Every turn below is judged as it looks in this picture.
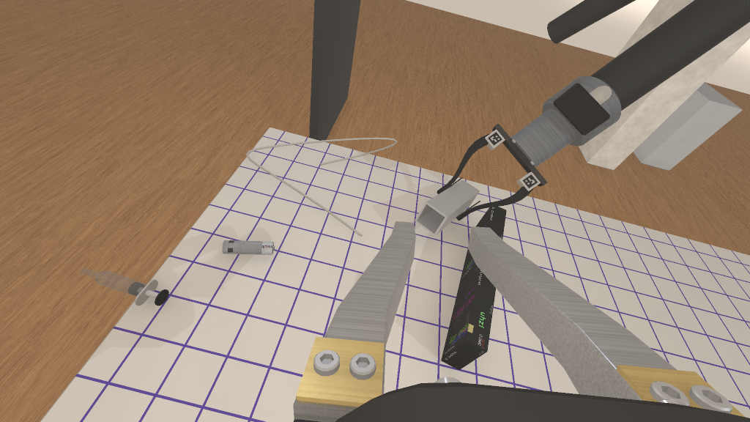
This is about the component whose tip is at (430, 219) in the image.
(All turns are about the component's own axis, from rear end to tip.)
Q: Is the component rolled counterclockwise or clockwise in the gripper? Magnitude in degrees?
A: 19° counterclockwise
